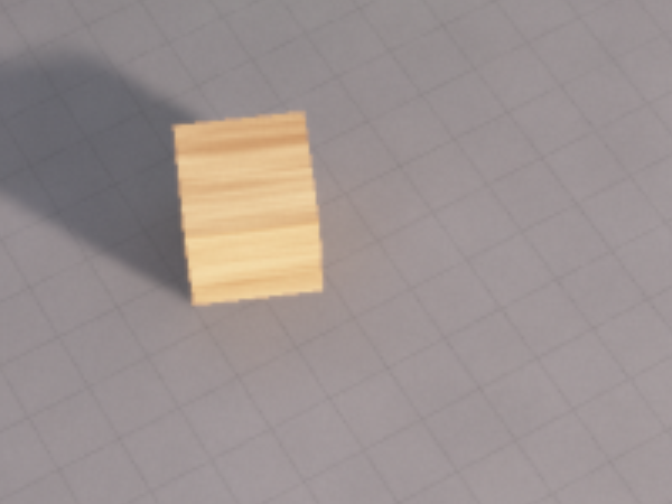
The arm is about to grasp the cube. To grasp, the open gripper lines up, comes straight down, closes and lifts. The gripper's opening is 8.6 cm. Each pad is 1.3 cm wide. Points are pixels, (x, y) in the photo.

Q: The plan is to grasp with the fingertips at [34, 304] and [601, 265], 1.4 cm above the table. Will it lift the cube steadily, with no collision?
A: No.
